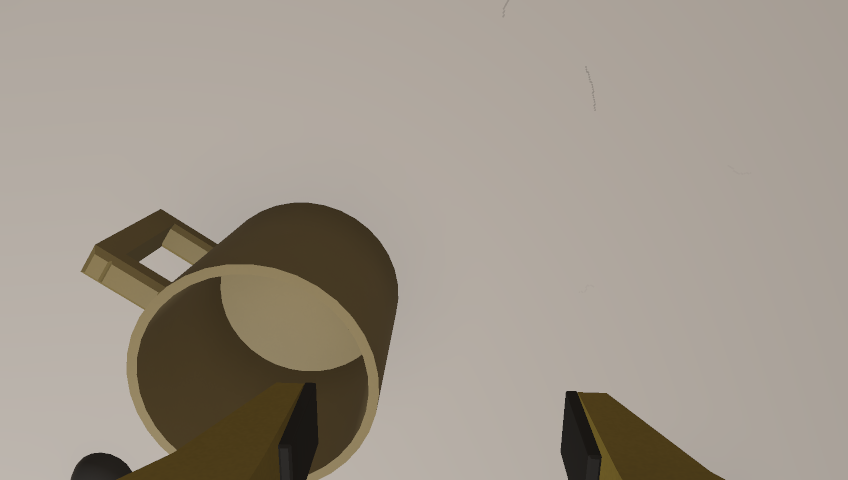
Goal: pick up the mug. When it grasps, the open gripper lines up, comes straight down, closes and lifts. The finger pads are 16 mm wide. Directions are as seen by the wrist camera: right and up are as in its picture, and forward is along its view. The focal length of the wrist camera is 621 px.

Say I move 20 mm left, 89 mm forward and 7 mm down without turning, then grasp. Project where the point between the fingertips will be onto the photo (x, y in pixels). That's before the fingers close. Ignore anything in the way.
(378, 366)

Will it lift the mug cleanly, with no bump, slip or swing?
Yes
